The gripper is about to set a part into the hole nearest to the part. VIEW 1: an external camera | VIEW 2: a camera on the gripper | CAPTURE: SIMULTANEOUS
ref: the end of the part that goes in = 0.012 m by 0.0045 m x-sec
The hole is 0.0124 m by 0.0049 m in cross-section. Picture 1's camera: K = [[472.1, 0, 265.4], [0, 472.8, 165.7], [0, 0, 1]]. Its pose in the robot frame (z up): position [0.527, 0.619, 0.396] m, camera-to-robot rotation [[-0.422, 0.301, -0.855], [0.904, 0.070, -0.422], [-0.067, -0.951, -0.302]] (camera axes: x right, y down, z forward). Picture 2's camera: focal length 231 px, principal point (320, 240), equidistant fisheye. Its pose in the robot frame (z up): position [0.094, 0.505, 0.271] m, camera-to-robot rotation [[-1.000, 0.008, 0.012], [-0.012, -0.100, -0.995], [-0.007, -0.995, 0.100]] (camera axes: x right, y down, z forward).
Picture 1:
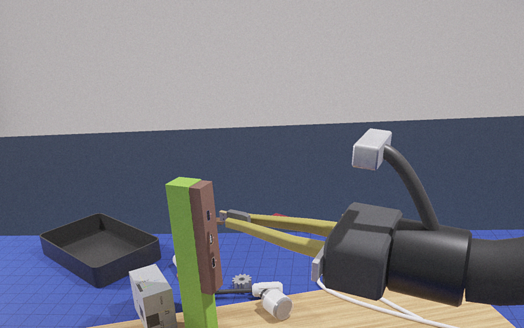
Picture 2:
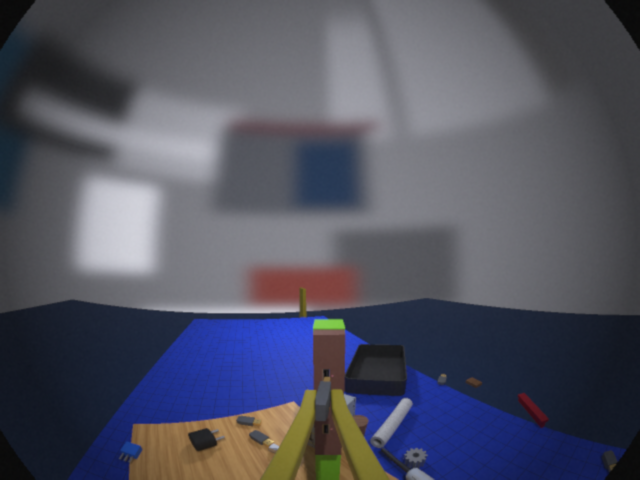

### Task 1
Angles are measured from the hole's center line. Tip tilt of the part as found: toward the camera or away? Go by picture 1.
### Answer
As found, the tip is tilted 5° away from the camera.
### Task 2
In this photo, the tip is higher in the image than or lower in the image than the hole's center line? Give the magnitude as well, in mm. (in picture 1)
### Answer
2 mm higher
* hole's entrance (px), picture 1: (208, 215)
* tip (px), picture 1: (220, 215)
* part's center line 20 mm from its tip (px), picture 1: (234, 218)
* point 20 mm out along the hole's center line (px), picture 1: (222, 217)
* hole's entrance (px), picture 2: (326, 375)
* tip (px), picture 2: (327, 383)
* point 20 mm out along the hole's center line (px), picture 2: (326, 387)
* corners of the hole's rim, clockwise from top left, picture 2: (323, 369), (329, 369), (329, 381), (323, 381)
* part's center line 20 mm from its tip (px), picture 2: (324, 396)
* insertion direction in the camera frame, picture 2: [0.03, 0.10, 0.99]
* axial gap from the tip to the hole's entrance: 17 mm
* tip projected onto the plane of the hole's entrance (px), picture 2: (327, 373)
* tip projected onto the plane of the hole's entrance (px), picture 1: (208, 213)
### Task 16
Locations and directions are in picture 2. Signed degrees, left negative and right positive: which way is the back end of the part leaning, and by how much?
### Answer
-6°
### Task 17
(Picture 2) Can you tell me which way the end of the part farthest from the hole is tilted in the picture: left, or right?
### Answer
Left
